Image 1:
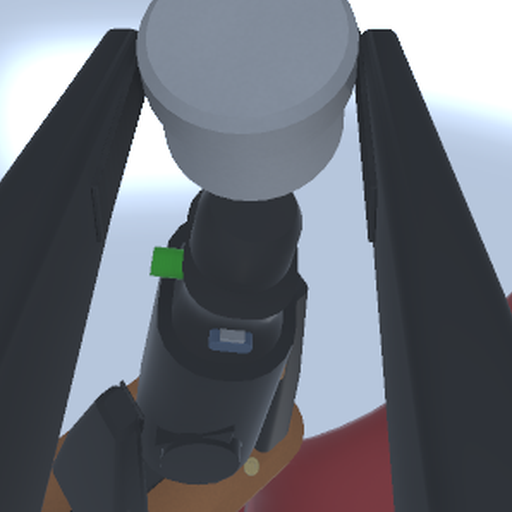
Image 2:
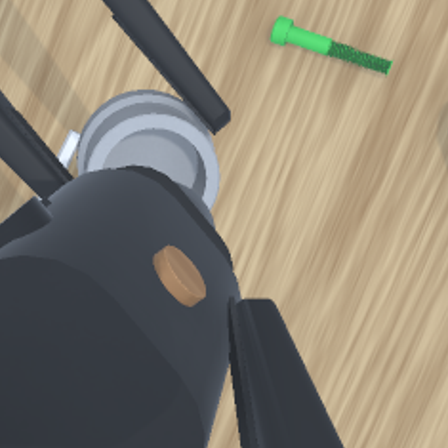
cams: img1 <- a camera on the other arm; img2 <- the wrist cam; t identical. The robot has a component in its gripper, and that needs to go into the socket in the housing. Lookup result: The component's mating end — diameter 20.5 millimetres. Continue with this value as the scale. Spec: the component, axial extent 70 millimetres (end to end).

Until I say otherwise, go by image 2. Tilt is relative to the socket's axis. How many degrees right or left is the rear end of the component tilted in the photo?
16° left.
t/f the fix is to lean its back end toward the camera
false
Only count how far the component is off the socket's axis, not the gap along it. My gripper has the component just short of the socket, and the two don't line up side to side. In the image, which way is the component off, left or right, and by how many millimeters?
Left, 1.3 mm
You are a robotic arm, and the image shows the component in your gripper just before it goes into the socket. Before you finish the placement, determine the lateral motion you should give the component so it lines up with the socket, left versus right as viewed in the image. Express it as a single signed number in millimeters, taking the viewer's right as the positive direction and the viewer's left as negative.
+1.3 mm
